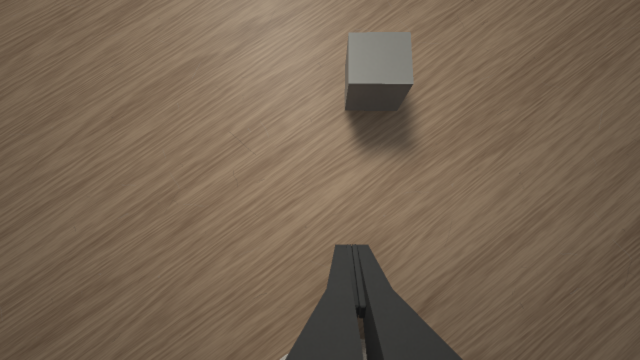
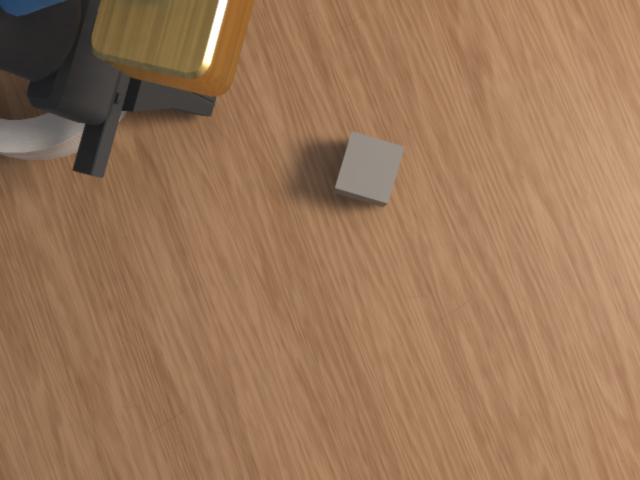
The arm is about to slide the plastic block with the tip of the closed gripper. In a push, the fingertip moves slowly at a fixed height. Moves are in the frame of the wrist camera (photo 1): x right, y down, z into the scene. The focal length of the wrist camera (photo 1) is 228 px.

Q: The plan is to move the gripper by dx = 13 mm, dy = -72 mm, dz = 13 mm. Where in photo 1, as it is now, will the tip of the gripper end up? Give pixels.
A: (372, 98)

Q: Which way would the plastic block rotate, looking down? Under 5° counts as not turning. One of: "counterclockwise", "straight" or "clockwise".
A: straight
